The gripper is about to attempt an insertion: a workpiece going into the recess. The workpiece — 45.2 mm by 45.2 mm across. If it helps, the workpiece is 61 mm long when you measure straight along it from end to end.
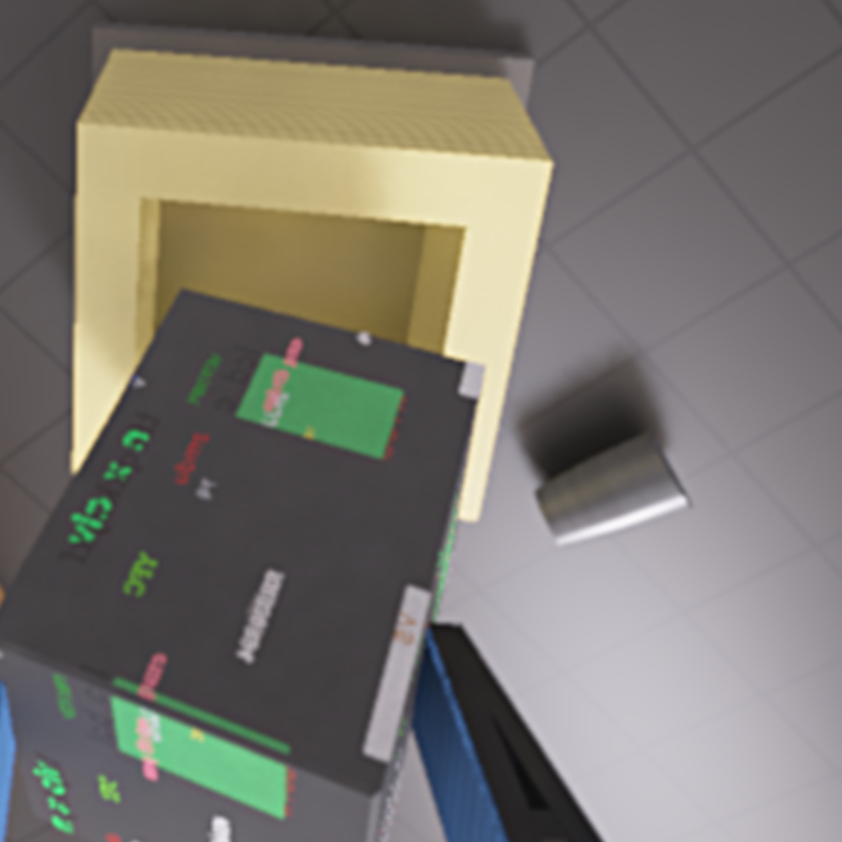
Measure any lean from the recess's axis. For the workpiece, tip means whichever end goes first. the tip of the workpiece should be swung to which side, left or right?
left
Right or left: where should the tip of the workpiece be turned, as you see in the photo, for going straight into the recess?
left
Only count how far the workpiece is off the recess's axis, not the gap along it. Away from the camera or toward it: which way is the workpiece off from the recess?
away
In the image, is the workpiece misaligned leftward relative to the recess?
No
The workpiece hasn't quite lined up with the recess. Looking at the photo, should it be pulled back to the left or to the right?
It should be pulled back to the left.
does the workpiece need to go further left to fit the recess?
yes
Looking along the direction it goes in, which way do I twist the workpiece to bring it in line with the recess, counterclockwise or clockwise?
Twist it 2° clockwise.
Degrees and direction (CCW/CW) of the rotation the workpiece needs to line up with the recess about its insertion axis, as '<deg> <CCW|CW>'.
2 CW
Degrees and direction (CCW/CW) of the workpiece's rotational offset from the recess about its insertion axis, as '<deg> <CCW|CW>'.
2 CCW
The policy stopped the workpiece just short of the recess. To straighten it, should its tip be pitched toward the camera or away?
Its tip should be pitched away from the camera.
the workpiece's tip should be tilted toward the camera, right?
no
